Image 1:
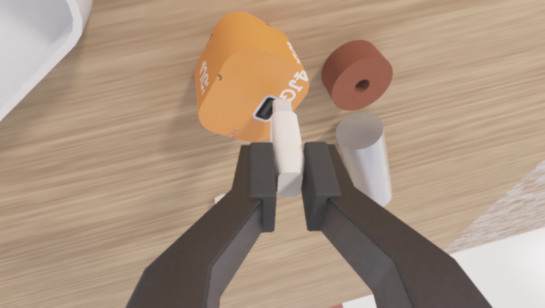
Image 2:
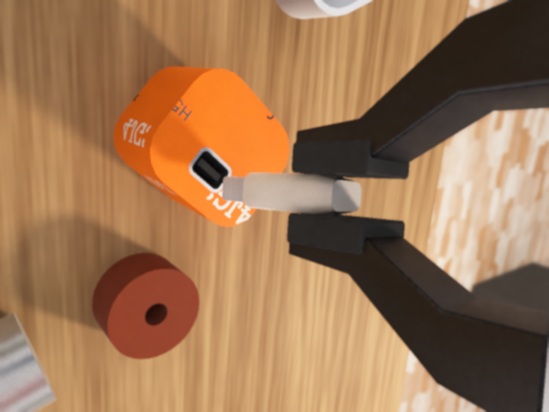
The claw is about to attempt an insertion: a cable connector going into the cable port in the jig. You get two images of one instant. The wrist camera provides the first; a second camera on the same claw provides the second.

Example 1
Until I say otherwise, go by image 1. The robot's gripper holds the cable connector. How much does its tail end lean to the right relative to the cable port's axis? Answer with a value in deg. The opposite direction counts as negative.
-8
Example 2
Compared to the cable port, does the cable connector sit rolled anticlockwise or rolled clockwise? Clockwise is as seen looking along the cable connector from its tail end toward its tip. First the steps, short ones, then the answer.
Across its tip, its midline runs from (272,111) to (289,111)
Matched to the cable port, that would run from (273,107) to (288,114)
So it's rolled about 31° anticlockwise
=> anticlockwise
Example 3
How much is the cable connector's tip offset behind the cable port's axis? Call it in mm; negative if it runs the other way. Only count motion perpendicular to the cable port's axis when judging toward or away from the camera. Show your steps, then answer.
Image 1: tip at (281,111), cable port at (267,109)
Image 2: tip at (237,189), cable port at (210,170)
Let g be the gap along the axis, d the offset away from image 1's camera, and s the offset to the right in image 1
s ≈ 5.2 mm
In image 1 it looks 2.6 mm out along the axis: 0.68 g + 0.74 d - 0.02 s = 2.6
In image 2 it looks 9.7 mm out along the axis: 0.53 g - 0.73 d + 0.43 s = 9.7
Solving: g = 8.4 mm, d = -4.1 mm
=> -4.1
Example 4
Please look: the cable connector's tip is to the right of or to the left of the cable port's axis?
right
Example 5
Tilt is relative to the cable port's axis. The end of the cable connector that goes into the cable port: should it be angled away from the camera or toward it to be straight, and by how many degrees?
Toward the camera, 10°
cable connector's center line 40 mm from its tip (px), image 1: (289,180)
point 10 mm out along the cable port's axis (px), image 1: (272,123)
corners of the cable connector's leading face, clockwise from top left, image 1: (272,98), (290,98), (288,122), (272,122)
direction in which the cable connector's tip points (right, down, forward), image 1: [-0.05, -0.69, 0.72]
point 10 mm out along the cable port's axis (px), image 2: (227,176)
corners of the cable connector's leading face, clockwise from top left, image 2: (222,175), (252,178), (250,201), (221,200)
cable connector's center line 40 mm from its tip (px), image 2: (340,195)
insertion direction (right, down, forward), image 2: [-0.60, -0.25, 0.76]
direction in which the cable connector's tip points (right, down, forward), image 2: [-0.71, -0.07, 0.70]
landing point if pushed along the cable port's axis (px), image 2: (223,183)
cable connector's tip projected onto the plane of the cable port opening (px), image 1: (276,98)
